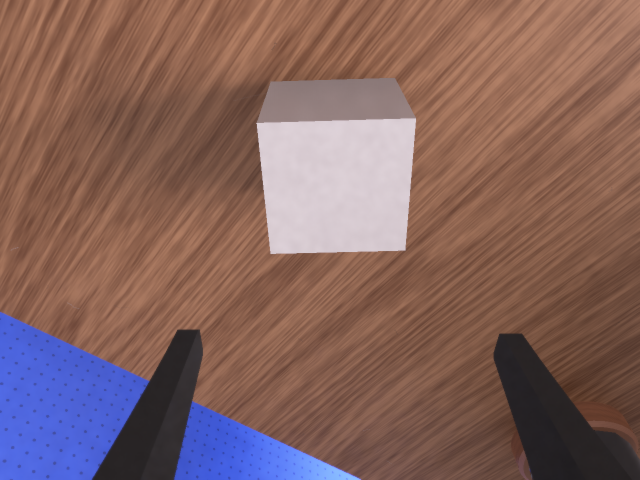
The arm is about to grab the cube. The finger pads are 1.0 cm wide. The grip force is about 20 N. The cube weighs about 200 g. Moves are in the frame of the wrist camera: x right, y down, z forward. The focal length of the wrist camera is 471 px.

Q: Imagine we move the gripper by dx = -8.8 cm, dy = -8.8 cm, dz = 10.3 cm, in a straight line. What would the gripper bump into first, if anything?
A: The cube

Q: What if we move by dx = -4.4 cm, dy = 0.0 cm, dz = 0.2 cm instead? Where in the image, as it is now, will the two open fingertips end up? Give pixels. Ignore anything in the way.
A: (54, 338) and (344, 341)

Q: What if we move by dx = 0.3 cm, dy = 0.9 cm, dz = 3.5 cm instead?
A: (234, 344) and (470, 347)
